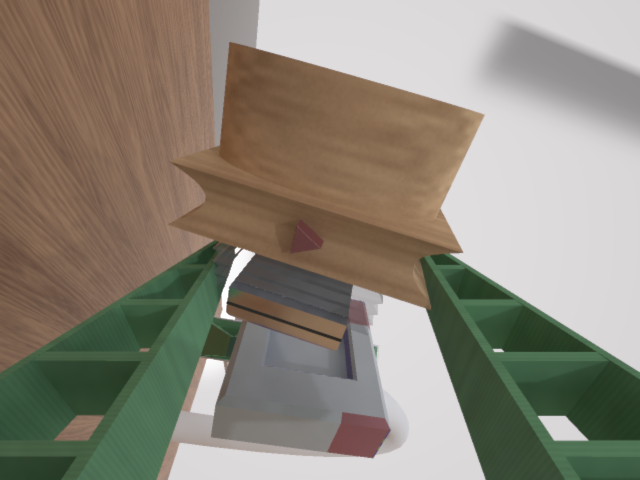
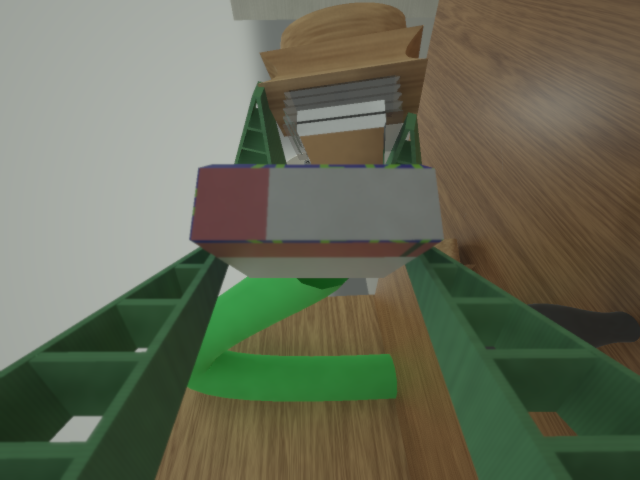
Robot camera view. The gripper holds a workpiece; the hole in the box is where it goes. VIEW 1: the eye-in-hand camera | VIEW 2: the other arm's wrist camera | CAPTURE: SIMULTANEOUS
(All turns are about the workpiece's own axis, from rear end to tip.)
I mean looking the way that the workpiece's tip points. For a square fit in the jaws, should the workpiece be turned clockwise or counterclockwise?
Counterclockwise
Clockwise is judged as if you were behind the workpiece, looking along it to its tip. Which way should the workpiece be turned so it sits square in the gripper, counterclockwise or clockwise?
Counterclockwise
